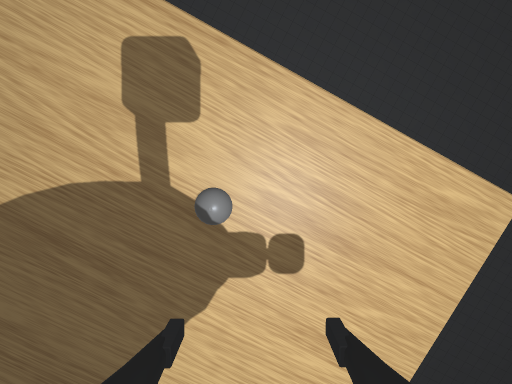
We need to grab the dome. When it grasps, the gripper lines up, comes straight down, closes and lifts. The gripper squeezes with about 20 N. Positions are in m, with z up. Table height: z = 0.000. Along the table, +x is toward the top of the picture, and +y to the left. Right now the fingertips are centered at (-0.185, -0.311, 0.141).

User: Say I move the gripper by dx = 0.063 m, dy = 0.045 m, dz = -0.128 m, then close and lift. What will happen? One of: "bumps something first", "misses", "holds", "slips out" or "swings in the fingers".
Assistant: slips out

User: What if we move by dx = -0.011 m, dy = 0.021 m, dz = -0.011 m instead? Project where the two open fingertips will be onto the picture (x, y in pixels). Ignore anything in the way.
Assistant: (155, 334) and (286, 333)

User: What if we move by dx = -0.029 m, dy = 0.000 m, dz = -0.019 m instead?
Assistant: (192, 351) and (316, 351)

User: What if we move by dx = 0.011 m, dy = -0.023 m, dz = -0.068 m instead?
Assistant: (233, 266) and (332, 265)

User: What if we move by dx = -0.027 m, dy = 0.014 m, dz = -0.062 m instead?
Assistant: (187, 313) and (287, 313)

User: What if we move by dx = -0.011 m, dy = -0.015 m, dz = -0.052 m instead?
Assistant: (221, 300) and (326, 299)

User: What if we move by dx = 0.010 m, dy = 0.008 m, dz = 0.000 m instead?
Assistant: (171, 310) and (312, 309)

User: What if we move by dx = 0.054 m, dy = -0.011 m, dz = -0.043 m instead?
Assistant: (214, 221) and (327, 220)
